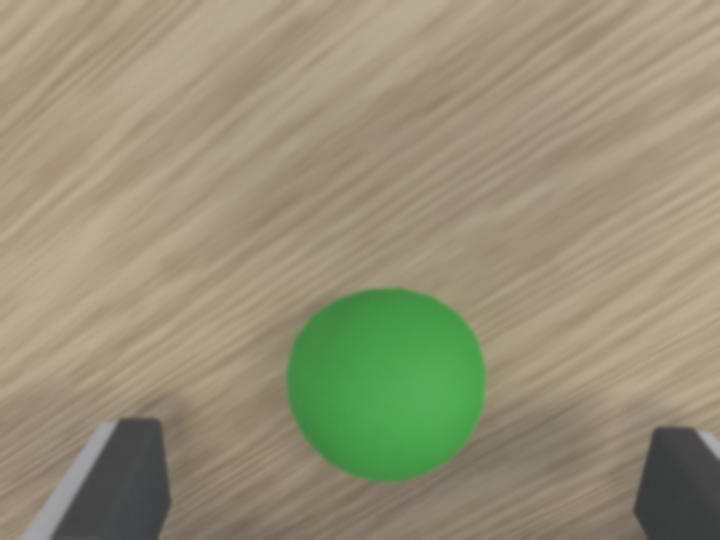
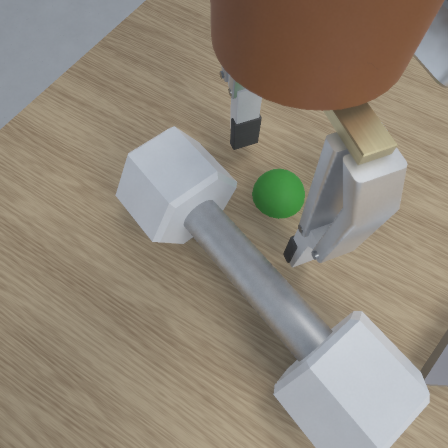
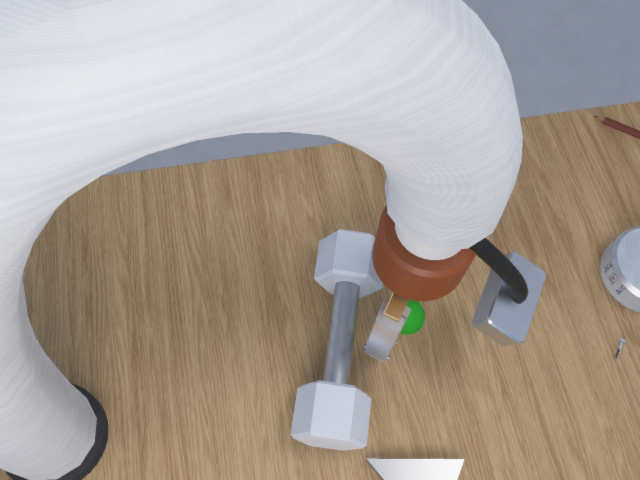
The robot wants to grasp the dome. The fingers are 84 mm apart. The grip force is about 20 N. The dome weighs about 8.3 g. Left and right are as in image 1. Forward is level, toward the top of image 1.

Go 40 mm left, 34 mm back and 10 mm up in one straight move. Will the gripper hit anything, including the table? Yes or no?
Yes
